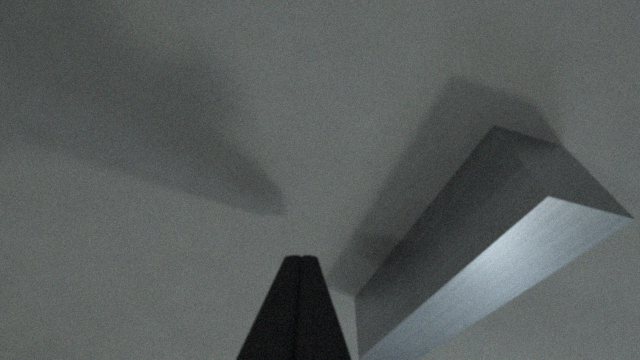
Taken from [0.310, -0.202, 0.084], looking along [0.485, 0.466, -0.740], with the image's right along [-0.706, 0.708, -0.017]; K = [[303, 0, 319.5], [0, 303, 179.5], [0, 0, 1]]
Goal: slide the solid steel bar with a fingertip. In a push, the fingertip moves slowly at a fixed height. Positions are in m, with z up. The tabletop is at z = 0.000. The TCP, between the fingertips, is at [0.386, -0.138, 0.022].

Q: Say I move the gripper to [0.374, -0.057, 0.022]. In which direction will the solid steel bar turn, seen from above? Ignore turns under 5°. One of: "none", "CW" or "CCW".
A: CCW
